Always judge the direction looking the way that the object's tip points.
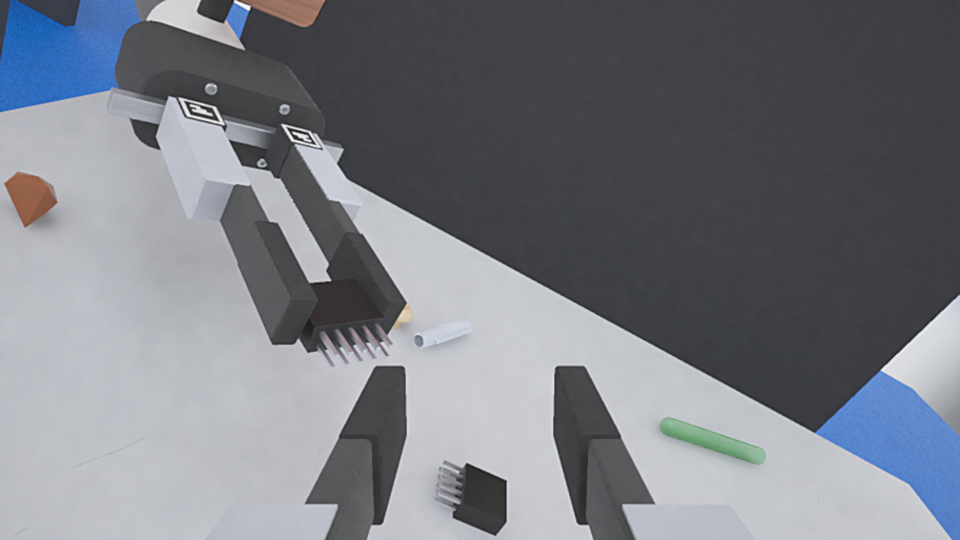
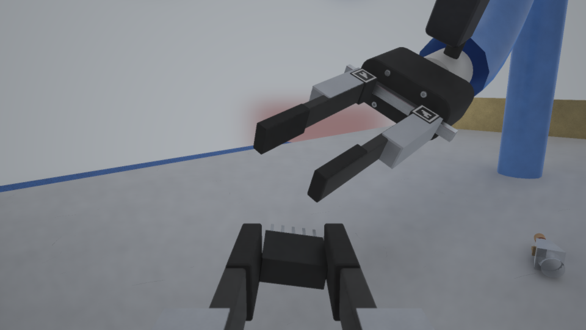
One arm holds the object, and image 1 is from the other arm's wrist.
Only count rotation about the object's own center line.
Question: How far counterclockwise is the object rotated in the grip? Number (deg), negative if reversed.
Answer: -9
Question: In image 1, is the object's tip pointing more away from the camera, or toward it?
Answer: Toward
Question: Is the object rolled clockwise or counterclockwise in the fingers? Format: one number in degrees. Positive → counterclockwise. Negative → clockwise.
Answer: -9
